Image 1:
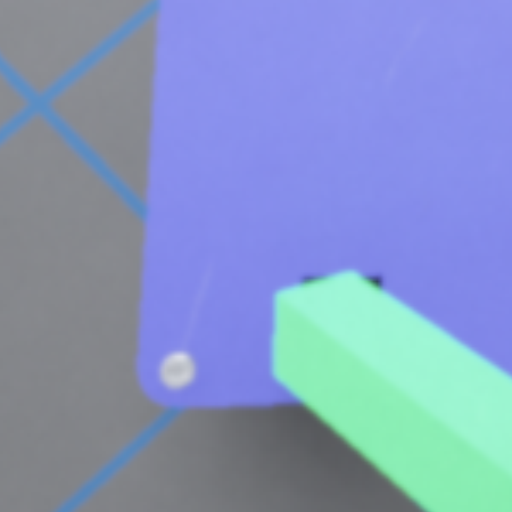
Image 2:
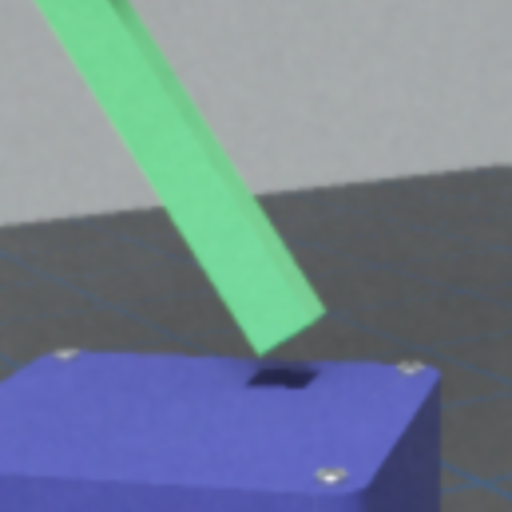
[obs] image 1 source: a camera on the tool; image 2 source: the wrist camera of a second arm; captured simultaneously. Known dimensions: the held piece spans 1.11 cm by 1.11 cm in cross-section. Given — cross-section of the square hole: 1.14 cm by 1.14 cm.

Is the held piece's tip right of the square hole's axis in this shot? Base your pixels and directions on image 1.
no

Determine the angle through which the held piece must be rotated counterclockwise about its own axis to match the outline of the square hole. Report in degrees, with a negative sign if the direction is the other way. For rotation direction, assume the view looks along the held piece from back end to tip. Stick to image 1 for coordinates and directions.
-3

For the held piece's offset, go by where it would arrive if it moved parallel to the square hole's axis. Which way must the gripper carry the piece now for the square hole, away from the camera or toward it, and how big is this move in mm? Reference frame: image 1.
Away from the camera, 2 mm.

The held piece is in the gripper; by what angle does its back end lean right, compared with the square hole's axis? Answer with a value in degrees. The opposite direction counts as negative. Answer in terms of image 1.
32

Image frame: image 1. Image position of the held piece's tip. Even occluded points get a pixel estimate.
x=312, y=321

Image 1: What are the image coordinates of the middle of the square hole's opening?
x=340, y=315

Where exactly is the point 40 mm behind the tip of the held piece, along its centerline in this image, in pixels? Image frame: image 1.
x=473, y=445

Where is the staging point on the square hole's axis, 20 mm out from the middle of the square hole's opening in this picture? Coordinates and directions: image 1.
x=326, y=375

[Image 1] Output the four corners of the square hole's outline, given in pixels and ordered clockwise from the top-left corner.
x=301, y=277, x=382, y=275, x=378, y=354, x=297, y=356

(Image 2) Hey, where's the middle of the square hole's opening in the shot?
x=282, y=378

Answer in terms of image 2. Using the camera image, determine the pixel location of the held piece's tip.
x=293, y=334

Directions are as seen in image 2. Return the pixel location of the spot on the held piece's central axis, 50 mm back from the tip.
x=141, y=94

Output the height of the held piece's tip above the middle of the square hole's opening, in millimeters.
9 mm

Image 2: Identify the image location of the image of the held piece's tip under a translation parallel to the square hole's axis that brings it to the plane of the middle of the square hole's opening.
x=295, y=383

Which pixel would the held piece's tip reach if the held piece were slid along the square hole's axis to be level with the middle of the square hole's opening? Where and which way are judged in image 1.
x=319, y=297

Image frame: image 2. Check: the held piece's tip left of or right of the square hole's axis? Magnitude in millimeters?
right, 2 mm

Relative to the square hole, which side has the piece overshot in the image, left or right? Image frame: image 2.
Right
